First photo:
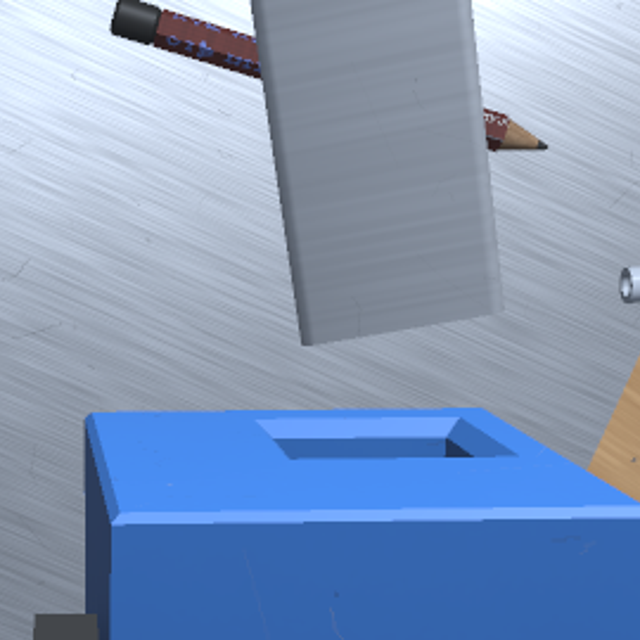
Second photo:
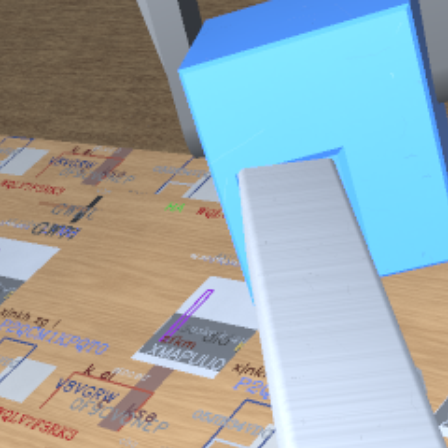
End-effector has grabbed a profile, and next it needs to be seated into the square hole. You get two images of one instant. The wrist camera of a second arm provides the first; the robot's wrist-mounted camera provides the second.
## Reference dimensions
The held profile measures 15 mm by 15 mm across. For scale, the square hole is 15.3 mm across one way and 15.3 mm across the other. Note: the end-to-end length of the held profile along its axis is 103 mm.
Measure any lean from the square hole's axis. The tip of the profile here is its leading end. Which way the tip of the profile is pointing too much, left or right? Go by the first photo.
It points too much to the right.
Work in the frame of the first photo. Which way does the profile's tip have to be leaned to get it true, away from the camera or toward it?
Toward
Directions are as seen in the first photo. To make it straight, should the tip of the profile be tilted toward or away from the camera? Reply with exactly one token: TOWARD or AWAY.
TOWARD
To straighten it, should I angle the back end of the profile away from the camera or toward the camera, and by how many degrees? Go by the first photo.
Away from the camera, 3 degrees
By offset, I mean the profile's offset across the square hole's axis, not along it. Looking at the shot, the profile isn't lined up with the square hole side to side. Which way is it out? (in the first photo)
Right
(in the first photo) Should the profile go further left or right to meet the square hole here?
left
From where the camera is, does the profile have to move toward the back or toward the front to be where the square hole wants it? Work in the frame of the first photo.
back
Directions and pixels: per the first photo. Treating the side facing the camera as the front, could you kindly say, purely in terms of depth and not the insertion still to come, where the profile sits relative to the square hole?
In front of it
